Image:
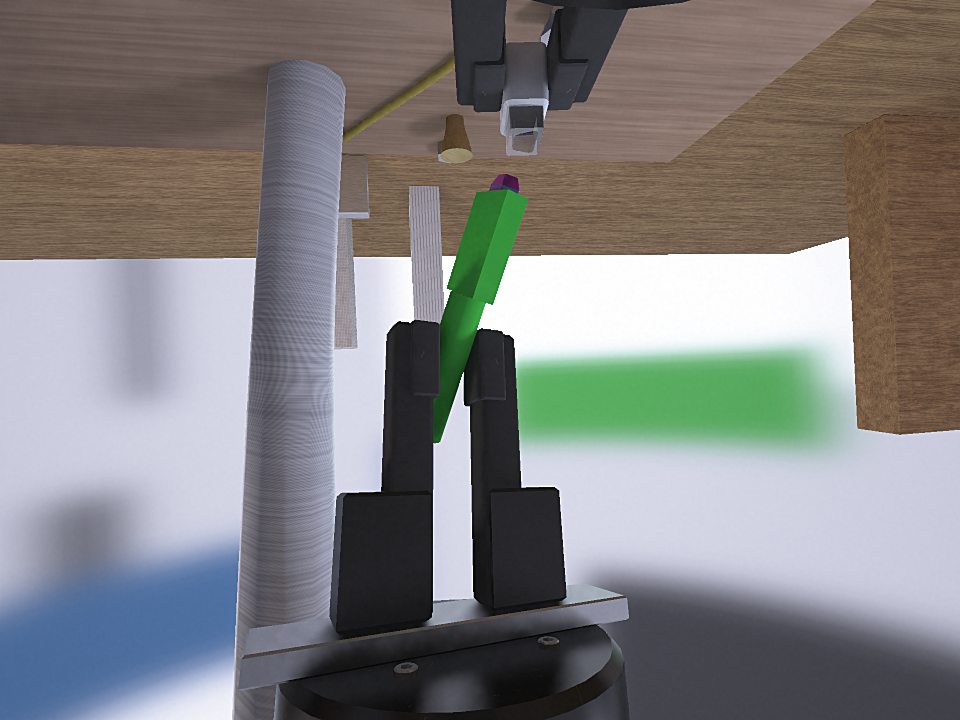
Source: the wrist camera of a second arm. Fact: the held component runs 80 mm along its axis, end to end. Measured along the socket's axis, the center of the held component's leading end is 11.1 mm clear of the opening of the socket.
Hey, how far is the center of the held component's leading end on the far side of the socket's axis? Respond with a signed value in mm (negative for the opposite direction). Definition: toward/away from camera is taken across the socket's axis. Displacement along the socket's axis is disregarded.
-3.0
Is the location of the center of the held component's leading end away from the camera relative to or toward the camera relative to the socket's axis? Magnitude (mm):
toward, 3.0 mm
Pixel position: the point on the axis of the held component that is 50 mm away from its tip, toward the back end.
(453, 342)
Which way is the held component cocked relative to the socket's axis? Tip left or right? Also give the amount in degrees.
right, 21°
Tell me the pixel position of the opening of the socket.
(524, 142)
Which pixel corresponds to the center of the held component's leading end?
(507, 176)
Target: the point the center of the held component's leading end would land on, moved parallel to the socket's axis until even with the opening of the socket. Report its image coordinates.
(505, 138)
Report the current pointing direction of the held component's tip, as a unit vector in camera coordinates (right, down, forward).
[0.31, -0.94, -0.15]
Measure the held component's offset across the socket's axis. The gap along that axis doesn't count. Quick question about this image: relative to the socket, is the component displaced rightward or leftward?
It's displaced leftward.
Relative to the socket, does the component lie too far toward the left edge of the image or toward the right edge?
It lies too far toward the left edge.
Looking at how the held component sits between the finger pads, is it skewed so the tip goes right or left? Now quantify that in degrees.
right, 8°
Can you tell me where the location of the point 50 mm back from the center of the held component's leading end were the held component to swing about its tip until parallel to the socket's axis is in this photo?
(513, 352)
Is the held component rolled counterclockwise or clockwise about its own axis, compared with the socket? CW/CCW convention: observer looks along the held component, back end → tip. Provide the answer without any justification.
clockwise
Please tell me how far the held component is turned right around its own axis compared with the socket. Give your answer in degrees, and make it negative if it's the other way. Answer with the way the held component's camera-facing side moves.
28
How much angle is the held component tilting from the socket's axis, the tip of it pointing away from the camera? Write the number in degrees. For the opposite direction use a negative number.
-10
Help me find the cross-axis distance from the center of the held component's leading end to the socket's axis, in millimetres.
6.1 mm
